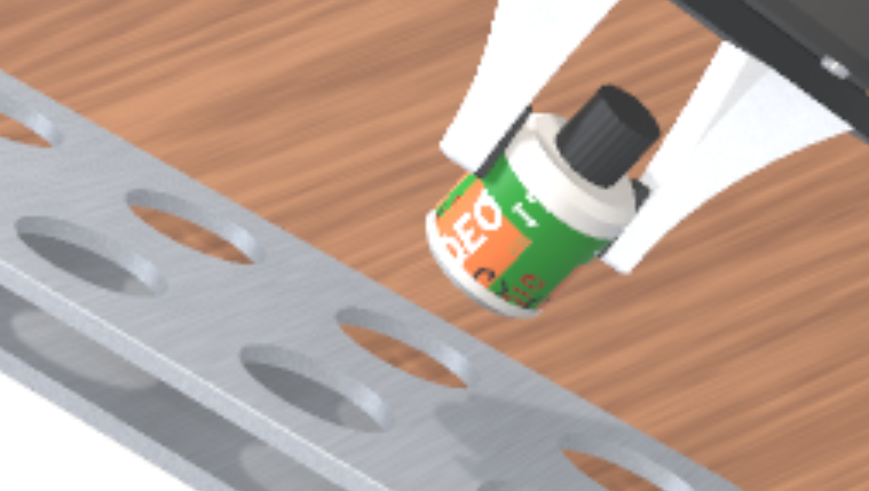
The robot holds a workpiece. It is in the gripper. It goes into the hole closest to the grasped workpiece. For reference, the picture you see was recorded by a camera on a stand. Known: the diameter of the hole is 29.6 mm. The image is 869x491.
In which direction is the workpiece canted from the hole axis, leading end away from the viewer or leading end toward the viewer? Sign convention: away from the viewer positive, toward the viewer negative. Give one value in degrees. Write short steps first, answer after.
If it were straight, the workpiece would be seen about 76° from end-on
It's seen about 66° from end-on
Its back end leans 76 - 66 = 10° toward the viewer, so its leading end points away from the viewer
So: 10

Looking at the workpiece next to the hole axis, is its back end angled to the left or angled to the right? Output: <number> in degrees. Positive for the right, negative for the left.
15
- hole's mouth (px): [407, 347]
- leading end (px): [477, 270]
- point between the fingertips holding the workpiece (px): [532, 213]
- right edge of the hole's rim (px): [480, 383]
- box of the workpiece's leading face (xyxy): [428, 223, 526, 317]
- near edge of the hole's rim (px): [397, 367]
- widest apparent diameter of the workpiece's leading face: 126 px
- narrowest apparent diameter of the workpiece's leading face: 52 px
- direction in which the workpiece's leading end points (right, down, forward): [-0.53, 0.61, 0.59]
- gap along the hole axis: 21.4 mm
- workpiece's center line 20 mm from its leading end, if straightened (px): [529, 171]
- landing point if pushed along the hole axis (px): [424, 372]
